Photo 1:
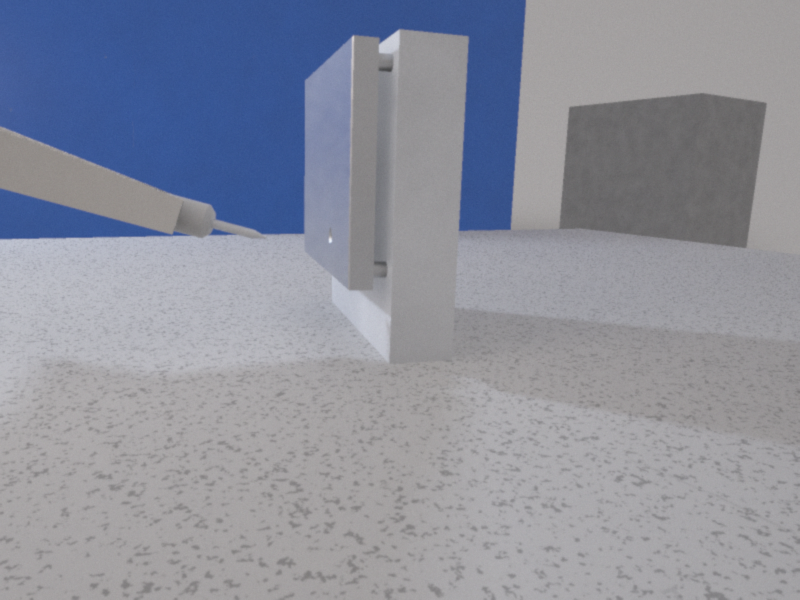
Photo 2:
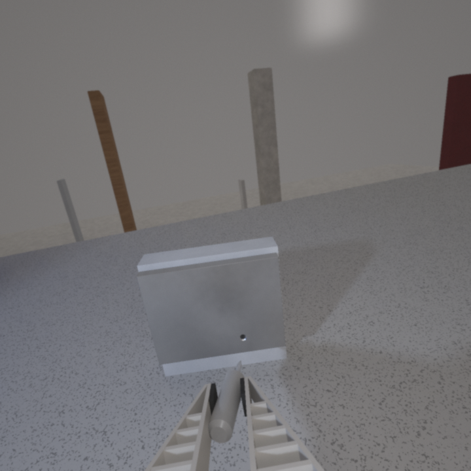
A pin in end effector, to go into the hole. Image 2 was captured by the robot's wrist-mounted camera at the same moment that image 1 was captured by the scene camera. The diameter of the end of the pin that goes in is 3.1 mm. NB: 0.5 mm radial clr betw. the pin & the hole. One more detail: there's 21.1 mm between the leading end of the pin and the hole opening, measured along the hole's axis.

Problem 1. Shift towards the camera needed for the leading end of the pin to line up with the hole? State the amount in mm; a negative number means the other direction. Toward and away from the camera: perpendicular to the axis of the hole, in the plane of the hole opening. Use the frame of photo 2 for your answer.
1.2

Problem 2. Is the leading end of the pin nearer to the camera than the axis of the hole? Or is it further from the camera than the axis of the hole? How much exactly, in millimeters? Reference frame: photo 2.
1.2 mm further

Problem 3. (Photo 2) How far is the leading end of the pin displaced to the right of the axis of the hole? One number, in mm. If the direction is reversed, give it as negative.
-3.5

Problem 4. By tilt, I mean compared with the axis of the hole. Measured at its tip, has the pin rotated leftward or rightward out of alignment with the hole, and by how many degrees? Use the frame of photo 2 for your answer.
Rightward, 12°

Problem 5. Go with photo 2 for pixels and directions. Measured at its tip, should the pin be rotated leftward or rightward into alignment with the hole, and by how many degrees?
Leftward, 12°

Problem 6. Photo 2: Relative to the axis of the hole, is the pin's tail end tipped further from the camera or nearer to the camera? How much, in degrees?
14 deg nearer

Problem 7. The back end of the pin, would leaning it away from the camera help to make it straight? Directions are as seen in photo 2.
Yes
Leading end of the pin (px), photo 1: (266, 237)
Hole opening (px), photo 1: (330, 235)
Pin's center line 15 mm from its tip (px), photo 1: (222, 226)
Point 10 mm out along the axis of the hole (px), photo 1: (301, 235)
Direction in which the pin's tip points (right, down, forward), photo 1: [0.96, 0.25, 0.12]
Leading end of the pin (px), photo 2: (240, 360)
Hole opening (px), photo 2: (242, 337)
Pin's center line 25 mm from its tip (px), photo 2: (233, 384)
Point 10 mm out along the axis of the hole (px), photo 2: (244, 346)
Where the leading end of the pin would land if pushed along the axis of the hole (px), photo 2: (238, 339)
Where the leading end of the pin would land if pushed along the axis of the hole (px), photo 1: (328, 238)

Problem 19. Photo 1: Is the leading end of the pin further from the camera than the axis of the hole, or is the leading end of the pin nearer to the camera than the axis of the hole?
Further
